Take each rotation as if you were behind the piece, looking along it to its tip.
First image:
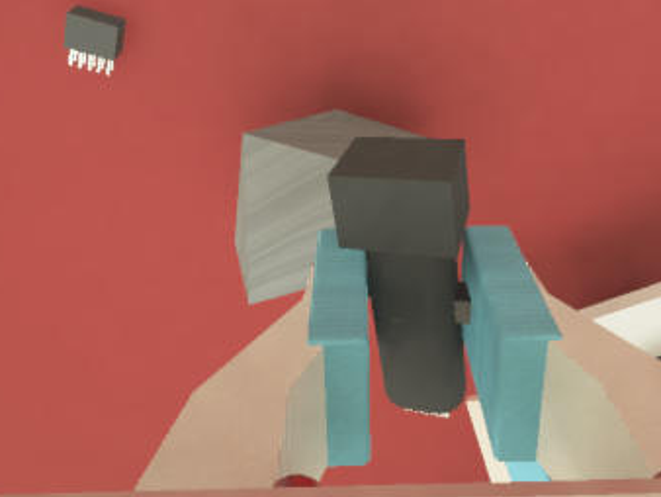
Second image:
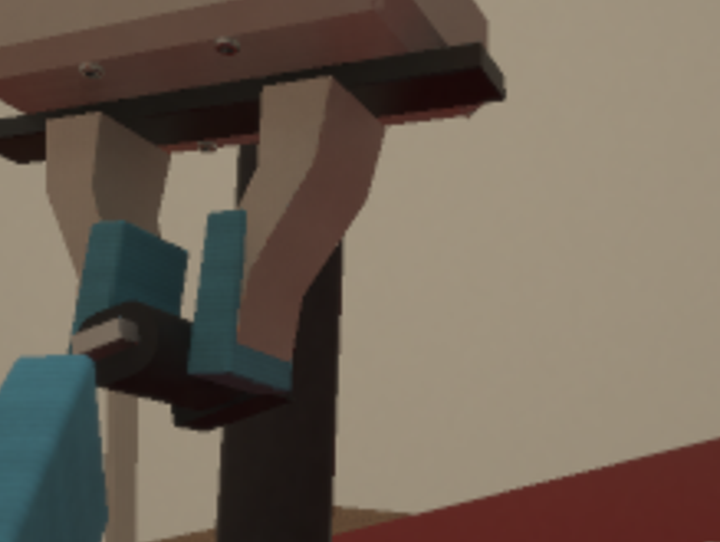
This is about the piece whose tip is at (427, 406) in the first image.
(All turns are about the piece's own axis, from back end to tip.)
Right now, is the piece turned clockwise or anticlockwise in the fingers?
Clockwise
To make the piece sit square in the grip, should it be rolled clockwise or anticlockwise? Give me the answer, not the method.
Anticlockwise
